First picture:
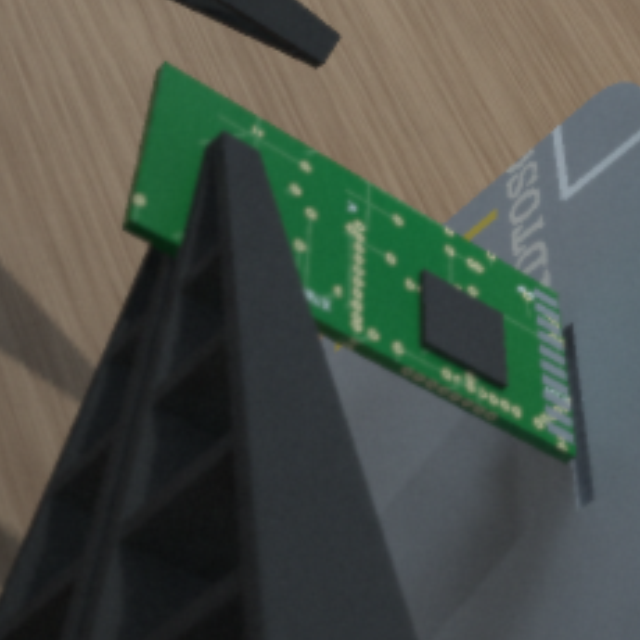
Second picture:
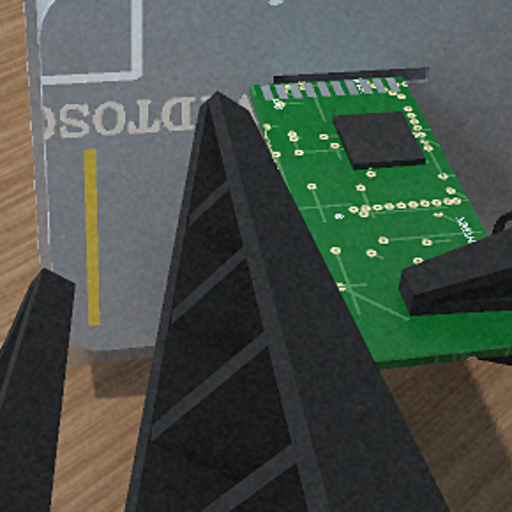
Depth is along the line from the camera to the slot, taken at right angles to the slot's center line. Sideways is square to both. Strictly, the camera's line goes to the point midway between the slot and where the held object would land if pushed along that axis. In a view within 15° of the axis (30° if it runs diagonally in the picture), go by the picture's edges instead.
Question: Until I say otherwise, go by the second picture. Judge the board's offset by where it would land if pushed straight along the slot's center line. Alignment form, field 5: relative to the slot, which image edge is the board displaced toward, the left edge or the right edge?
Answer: Left edge
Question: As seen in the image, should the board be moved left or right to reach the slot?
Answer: Right
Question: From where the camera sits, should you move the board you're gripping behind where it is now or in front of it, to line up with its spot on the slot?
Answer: Behind
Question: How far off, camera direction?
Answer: 1.9 mm too close to the camera.
